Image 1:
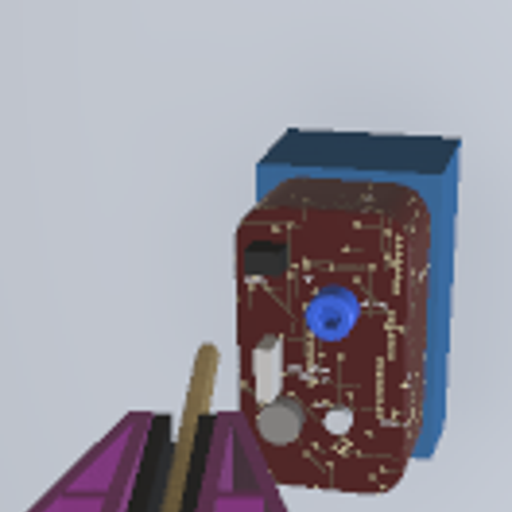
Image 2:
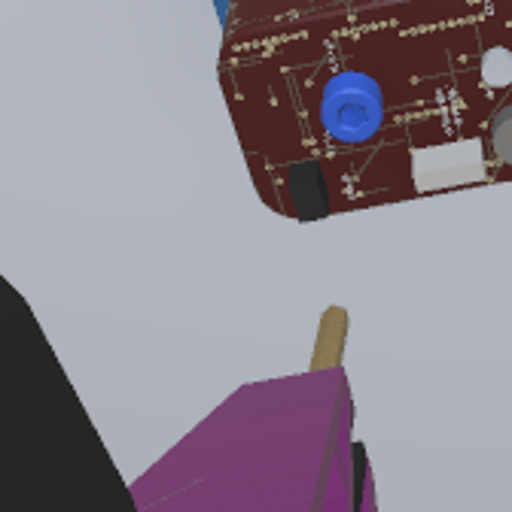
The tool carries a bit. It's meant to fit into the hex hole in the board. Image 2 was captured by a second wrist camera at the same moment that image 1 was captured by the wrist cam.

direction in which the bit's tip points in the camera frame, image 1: [0.00, -0.43, 0.90]
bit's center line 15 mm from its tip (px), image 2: [325, 366]
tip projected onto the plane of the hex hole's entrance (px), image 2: [341, 194]
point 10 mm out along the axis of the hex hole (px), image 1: [313, 339]
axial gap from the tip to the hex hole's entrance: 29 mm
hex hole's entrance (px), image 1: [328, 318]
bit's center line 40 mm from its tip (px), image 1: [181, 480]

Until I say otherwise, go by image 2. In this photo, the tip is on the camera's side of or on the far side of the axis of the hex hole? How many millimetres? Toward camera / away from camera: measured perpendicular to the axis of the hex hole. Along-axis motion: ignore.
far side, 12 mm

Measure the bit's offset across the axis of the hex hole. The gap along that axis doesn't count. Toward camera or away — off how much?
12 mm away from the camera.

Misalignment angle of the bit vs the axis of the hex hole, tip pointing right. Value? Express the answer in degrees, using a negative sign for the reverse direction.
3

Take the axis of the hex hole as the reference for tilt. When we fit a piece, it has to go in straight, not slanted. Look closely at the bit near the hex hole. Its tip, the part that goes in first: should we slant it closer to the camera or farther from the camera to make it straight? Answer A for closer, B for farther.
A
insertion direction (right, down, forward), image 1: [0.24, -0.41, 0.88]
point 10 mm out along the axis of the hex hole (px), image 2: [350, 154]

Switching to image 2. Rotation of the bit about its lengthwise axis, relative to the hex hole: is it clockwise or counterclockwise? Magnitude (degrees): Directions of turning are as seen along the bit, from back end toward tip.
Can't tell exactly from this view: probably between 7° clockwise and 23° counterclockwise. A closer look or another angle would help.
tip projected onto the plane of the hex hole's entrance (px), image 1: [262, 289]
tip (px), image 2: [335, 316]
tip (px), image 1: [208, 353]
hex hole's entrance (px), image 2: [351, 117]

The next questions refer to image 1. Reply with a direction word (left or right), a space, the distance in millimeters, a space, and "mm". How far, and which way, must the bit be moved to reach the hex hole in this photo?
right 11 mm

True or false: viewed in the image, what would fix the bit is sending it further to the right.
True
